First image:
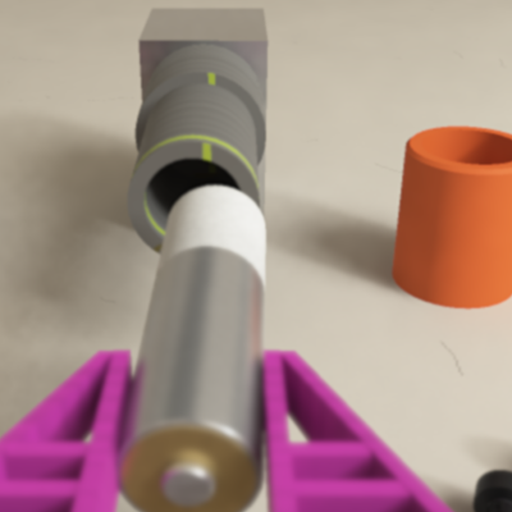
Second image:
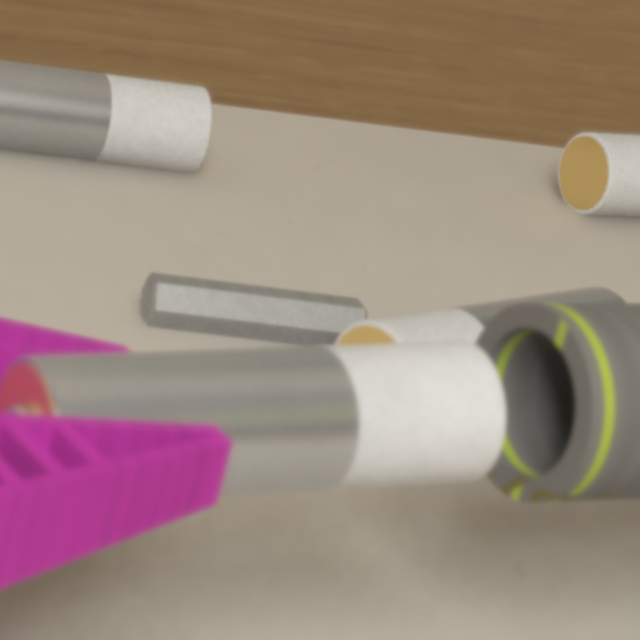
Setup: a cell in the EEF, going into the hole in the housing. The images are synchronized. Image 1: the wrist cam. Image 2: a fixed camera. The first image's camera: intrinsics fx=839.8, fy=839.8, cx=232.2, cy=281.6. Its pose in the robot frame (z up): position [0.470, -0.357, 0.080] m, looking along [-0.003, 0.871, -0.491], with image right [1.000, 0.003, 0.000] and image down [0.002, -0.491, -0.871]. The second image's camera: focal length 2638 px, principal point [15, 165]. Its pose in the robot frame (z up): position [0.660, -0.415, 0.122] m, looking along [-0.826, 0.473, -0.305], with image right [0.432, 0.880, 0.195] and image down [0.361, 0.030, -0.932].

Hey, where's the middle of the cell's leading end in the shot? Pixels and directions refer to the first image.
[216, 229]
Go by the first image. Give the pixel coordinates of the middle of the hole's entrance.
[193, 205]
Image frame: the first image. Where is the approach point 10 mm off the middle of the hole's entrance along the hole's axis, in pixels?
[190, 232]
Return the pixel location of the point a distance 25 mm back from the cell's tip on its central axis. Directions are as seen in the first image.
[205, 328]
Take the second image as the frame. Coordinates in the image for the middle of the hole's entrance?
[526, 402]
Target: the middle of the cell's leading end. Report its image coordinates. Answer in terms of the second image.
[466, 410]
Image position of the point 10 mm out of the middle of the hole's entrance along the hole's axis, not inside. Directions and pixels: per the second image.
[449, 403]
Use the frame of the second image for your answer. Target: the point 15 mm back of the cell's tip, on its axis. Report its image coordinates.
[341, 416]
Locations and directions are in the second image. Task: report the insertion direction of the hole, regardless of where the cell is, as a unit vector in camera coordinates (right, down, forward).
[0.88, 0.03, 0.47]
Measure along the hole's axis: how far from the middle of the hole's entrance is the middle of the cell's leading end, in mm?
10.9 mm
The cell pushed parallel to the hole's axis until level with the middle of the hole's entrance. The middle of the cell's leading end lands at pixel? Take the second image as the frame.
[550, 409]
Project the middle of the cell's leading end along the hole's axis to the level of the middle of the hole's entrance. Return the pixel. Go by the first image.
[217, 198]
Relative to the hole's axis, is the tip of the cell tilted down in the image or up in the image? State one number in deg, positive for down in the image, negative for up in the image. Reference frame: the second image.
-1
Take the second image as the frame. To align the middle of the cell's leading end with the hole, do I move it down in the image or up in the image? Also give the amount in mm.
0.8 mm up
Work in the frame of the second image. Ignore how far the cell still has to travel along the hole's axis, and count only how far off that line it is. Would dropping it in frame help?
No
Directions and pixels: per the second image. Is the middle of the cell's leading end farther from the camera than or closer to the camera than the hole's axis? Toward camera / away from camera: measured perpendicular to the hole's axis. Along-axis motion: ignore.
closer
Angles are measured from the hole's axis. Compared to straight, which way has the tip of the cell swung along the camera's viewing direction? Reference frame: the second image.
Toward the camera
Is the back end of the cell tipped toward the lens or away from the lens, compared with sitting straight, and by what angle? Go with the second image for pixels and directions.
Away from the lens, 3°
